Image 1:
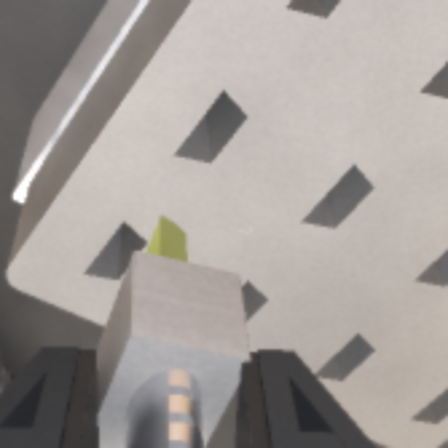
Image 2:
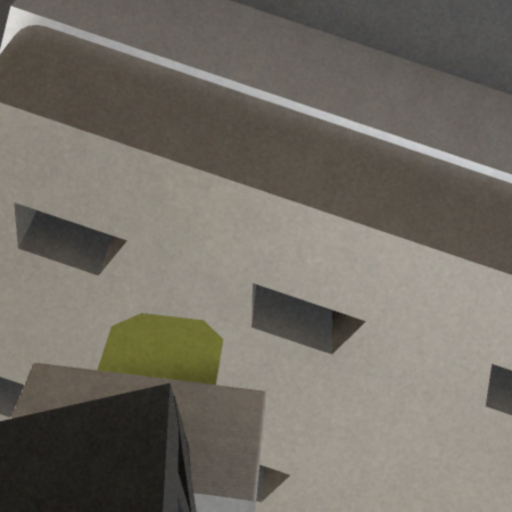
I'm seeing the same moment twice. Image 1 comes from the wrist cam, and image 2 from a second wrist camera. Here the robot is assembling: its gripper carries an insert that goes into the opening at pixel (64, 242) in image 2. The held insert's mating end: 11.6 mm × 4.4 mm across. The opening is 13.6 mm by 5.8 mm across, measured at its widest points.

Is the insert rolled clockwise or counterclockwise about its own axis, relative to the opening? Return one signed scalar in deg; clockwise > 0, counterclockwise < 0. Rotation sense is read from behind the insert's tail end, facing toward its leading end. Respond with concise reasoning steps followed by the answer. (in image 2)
Across its leading end, its midline runs from (141, 322) to (202, 329)
Matched to the opening, that would run from (143, 316) to (200, 336)
So it's rolled about 15° counterclockwise
Answer: -15

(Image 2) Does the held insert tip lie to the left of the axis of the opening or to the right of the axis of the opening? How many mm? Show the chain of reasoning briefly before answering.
Leading end at (171, 326), opening at (64, 242)
Gap along the axis ≈ 9.3 mm
Pushed straight in, it lands at (182, 280)
Its miss has a component of 124.1 px right
Scale that way ≈ 8.71 px/mm
Offset = 124.1 / 8.71 = 14.2 mm
Answer: 14.2 mm right

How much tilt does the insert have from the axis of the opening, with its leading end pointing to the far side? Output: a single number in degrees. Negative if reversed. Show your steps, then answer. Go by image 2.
If it were straight, the insert would be seen about 35° from end-on
It's seen about 35° from end-on
Its tail end leans 35 - 35 = 0°
Answer: 0

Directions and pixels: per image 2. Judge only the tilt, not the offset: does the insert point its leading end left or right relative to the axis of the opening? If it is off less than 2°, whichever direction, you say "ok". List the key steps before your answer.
Leading end at (171, 326)
10 mm back along its center line: (158, 382)
If it were straight, that would be at (158, 382)
The difference has a component of 0.6 px left
At about 10.07 px/mm, that's 0.6 / 10.07 = 0.1 mm
Its tail end leans asin(0.1 / 10) = 1° that way, so its leading end points right
Answer: ok
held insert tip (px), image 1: (162, 233)
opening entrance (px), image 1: (118, 255)
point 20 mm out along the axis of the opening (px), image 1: (112, 344)
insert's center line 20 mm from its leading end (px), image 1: (162, 332)
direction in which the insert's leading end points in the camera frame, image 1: [-0.02, -0.55, 0.83]
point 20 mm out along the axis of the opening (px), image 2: (21, 342)
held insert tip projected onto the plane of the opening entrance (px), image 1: (162, 196)

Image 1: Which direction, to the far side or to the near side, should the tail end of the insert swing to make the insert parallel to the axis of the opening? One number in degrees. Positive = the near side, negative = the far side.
0
